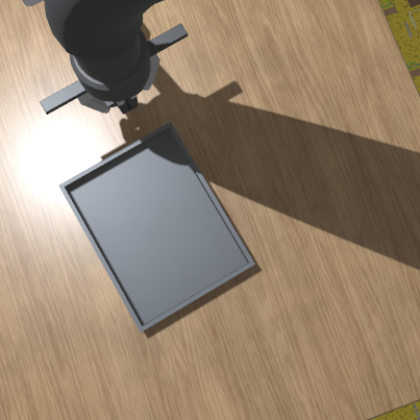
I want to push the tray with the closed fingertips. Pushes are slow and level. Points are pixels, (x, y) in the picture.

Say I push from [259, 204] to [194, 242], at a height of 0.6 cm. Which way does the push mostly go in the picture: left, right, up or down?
left

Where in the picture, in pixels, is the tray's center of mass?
[156, 225]

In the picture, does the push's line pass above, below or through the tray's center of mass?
Below it

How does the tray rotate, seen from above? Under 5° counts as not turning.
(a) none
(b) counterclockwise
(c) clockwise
c
